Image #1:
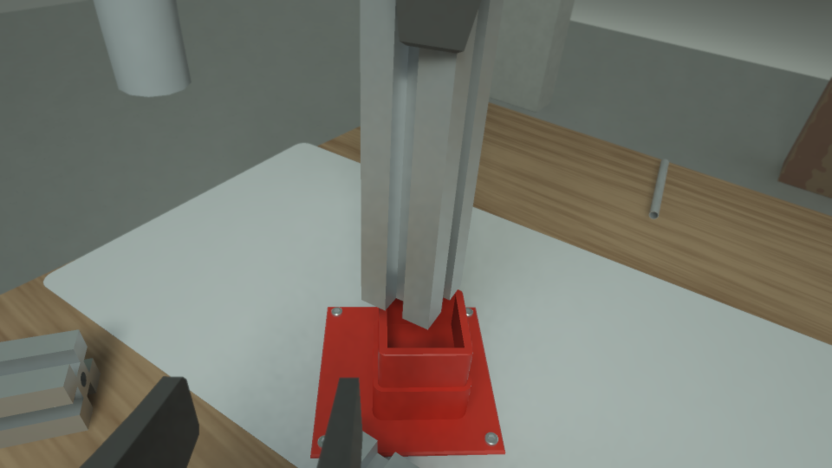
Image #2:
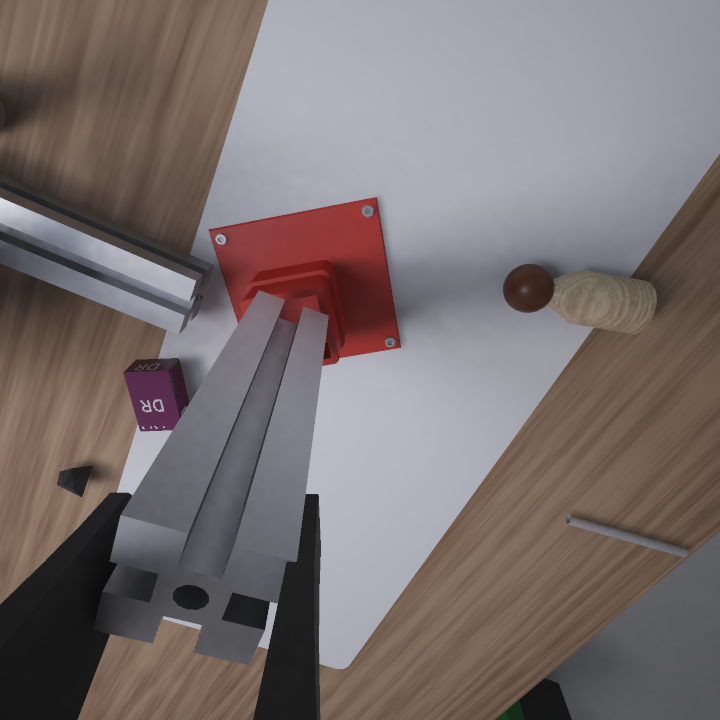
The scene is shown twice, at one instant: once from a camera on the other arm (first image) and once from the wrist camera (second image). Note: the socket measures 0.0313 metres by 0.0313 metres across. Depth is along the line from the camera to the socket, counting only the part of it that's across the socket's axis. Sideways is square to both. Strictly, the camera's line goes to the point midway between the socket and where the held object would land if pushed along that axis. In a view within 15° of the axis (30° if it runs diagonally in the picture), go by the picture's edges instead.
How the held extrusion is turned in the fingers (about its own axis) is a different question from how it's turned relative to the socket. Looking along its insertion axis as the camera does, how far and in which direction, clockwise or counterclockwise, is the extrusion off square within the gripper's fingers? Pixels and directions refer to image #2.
It's 21° clockwise off square in the fingers.
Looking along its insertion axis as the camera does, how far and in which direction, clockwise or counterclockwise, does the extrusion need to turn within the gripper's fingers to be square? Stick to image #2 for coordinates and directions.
It needs to turn 21° counterclockwise in the fingers.
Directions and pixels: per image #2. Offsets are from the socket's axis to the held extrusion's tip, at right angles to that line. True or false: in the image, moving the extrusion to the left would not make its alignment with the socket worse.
False
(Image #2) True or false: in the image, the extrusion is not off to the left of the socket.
False
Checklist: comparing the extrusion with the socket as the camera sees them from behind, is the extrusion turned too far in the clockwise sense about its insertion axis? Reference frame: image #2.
Yes
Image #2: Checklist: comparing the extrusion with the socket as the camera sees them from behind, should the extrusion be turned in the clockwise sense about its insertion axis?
No
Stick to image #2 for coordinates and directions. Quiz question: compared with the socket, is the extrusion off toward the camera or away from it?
Toward it
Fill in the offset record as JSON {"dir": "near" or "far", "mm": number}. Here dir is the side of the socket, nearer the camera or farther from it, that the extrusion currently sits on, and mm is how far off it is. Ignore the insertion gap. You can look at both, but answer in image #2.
{"dir": "near", "mm": 5.0}
